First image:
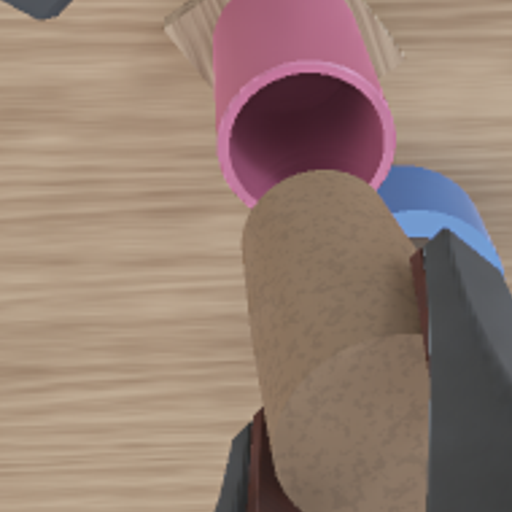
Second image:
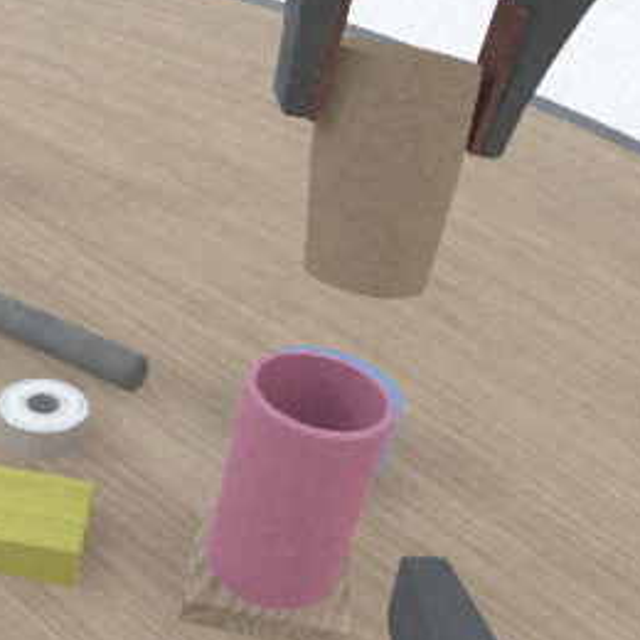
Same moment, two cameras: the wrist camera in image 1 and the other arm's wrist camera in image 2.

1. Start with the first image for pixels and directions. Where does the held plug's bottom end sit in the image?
[316, 237]

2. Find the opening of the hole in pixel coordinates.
[307, 145]

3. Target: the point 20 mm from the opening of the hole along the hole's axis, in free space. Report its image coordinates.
[321, 214]

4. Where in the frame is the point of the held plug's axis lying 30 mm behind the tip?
[374, 393]

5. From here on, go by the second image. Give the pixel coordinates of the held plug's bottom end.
[365, 274]

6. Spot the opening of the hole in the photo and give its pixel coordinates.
[322, 390]

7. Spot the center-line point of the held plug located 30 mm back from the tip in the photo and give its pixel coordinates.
[396, 91]

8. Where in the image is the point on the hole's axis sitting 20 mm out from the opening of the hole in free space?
[350, 288]

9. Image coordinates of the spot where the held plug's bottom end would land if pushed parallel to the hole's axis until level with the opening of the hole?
[332, 389]

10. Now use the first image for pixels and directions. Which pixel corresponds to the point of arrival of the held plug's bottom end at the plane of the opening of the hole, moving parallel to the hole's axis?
[301, 157]

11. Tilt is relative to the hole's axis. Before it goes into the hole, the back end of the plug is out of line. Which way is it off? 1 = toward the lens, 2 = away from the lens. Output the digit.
2

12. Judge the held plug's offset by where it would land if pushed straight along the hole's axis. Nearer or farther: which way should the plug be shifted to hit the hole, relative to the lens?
Nearer

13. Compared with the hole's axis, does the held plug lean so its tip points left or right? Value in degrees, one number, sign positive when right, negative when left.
-6

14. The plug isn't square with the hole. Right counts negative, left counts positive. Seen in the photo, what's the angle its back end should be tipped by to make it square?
6°
